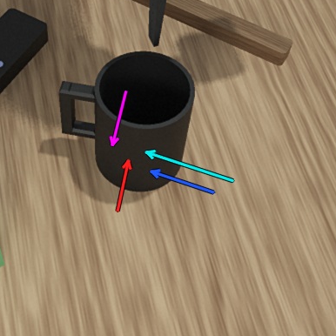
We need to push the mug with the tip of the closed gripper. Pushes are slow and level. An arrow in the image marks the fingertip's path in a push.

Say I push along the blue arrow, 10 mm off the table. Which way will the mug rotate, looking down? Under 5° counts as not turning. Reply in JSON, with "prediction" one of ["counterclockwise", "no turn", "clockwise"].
{"prediction": "clockwise"}
